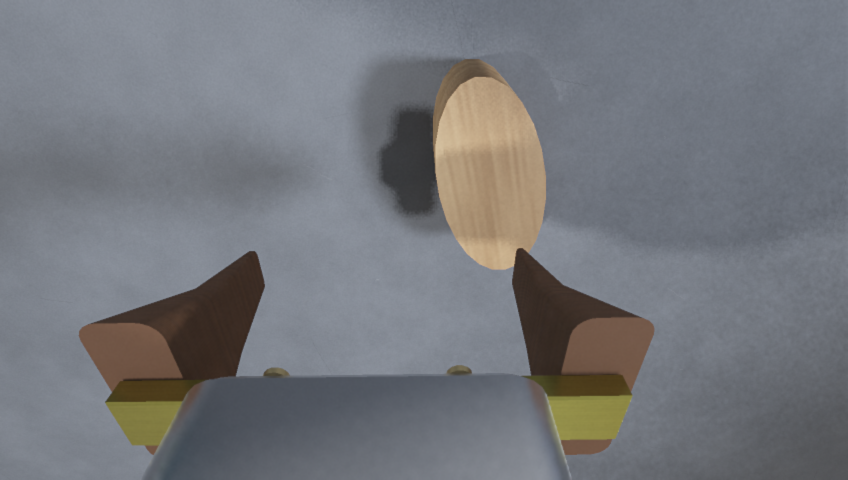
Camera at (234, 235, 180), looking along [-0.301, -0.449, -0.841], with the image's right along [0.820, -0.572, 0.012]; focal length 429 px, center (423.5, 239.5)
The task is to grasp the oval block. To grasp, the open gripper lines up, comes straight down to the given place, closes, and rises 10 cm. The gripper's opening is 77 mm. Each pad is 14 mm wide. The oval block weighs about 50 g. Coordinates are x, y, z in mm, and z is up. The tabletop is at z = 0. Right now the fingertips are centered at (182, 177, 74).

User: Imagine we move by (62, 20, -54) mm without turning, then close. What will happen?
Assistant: It slips out as the fingers close.

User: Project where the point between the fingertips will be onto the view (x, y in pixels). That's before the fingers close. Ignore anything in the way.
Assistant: (503, 54)

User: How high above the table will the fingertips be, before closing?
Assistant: 20 mm

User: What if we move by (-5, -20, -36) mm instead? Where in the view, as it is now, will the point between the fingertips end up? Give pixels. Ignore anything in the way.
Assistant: (414, 252)

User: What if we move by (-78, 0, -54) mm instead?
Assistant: (262, 276)

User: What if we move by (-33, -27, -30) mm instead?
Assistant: (368, 303)

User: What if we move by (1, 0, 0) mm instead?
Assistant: (390, 265)

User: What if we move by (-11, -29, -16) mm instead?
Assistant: (414, 307)

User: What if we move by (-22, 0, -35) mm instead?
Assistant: (348, 240)

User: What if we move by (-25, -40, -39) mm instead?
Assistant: (403, 300)

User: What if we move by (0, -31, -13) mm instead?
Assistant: (442, 302)
